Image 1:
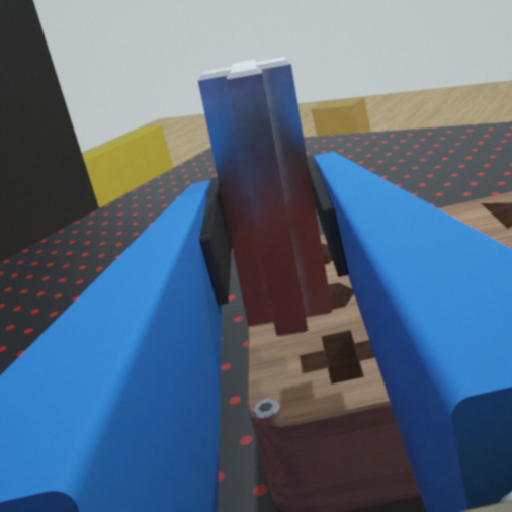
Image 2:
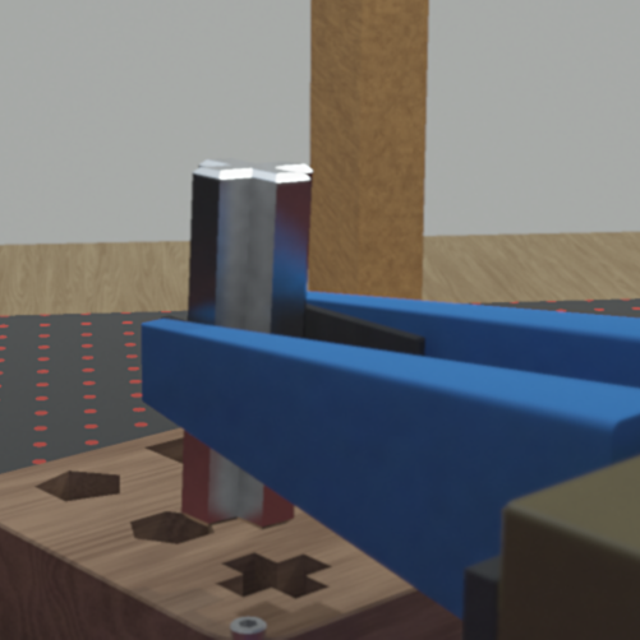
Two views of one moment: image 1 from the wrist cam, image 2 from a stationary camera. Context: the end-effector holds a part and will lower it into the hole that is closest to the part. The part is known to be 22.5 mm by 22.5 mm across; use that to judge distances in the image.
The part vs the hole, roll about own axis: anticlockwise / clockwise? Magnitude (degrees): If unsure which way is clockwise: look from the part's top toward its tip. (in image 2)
Anticlockwise, 1°

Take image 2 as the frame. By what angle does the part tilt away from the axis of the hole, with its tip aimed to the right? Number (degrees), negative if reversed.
-2

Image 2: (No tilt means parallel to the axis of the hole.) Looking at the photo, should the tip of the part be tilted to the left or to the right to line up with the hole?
To the right.

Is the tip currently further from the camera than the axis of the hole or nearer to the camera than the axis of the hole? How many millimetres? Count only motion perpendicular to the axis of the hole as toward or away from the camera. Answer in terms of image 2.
Nearer, 9.0 mm

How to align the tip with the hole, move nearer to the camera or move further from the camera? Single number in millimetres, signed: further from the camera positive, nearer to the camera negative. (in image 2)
9.0

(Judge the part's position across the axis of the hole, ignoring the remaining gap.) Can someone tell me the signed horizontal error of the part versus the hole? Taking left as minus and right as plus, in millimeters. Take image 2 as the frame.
-6.9 mm

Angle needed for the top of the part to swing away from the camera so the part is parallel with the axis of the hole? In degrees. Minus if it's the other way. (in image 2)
-2
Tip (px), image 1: (290, 314)
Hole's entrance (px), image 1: (341, 355)
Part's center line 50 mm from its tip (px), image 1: (256, 136)
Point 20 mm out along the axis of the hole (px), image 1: (326, 291)
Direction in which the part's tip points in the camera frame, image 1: [0.17, 0.95, 0.24]
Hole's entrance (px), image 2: (274, 574)
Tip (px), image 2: (239, 512)
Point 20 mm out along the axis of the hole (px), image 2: (274, 481)
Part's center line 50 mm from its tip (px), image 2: (249, 259)
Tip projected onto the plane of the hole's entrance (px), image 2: (239, 593)
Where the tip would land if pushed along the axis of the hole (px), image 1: (303, 369)

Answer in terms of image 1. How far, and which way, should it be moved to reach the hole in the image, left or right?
11.1 mm right
